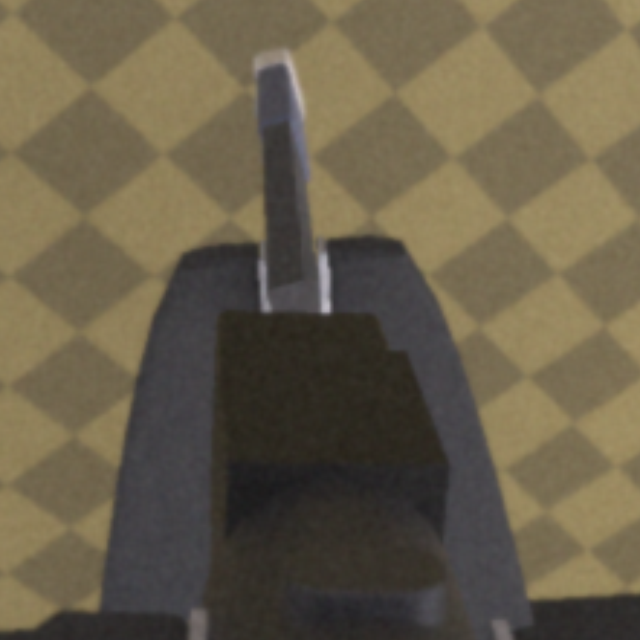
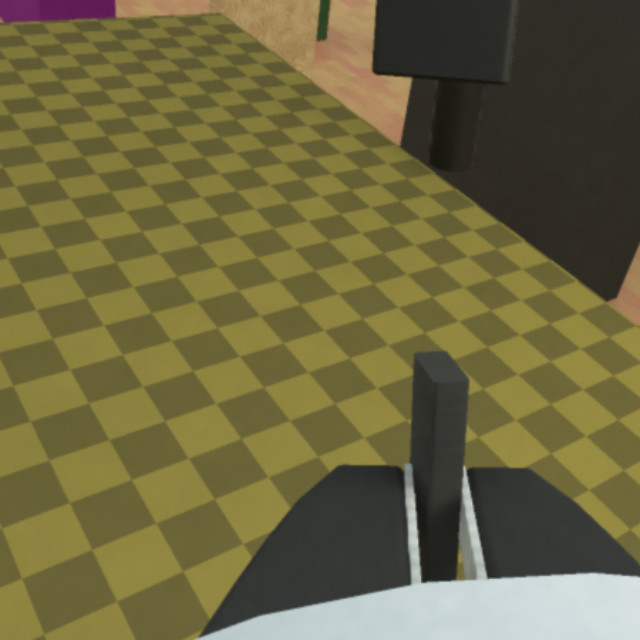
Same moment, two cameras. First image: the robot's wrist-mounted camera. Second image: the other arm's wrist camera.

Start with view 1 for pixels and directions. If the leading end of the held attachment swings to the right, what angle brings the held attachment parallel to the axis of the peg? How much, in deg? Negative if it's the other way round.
3
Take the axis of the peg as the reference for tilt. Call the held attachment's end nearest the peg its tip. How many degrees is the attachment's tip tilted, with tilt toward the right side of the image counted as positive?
-3°
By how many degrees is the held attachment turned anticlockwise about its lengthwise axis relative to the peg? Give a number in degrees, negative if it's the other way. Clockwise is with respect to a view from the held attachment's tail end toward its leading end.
-19
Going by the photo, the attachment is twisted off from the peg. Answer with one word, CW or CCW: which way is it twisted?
CW
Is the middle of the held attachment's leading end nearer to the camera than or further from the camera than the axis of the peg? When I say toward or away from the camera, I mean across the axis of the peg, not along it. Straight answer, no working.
Nearer
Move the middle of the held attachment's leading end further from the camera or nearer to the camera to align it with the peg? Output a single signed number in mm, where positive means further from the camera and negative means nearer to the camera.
4
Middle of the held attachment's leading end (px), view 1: (292, 414)
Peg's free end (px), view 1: (297, 325)
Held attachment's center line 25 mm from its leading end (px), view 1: (323, 579)
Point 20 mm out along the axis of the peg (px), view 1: (303, 413)
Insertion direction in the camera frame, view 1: [-0.01, -0.38, 0.92]
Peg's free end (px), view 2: (440, 366)
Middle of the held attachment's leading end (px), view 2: (442, 78)
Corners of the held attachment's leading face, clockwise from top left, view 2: (370, 74), (387, 72), (500, 81), (509, 85)
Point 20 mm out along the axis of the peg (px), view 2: (450, 175)
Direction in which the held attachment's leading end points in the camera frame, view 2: [-0.07, 0.94, 0.34]
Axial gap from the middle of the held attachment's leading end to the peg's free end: 29 mm
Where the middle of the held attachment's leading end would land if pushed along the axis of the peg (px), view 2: (429, 351)
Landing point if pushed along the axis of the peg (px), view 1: (285, 286)
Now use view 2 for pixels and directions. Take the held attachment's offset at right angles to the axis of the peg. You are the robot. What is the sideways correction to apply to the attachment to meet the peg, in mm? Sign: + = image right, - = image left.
+1 mm
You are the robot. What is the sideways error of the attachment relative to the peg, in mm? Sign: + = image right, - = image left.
-1 mm
